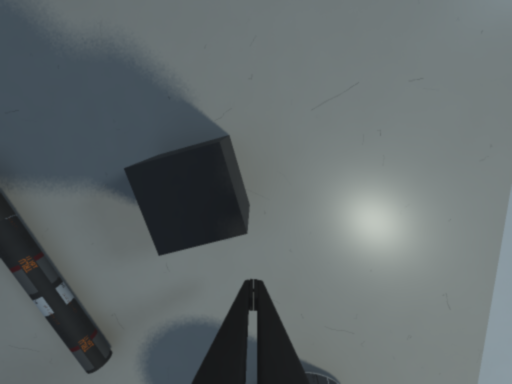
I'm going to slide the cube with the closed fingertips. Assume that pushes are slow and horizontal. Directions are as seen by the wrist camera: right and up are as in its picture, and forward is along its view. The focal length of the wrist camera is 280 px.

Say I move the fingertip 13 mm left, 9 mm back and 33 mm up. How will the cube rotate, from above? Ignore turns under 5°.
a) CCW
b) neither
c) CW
a

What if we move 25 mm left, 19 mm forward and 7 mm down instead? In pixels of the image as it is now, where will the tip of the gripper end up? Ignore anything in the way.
[208, 286]

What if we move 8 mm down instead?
[253, 300]

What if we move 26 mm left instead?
[197, 284]

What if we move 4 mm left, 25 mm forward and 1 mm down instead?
[246, 272]

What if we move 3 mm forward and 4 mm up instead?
[253, 273]

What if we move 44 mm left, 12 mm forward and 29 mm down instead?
[168, 333]
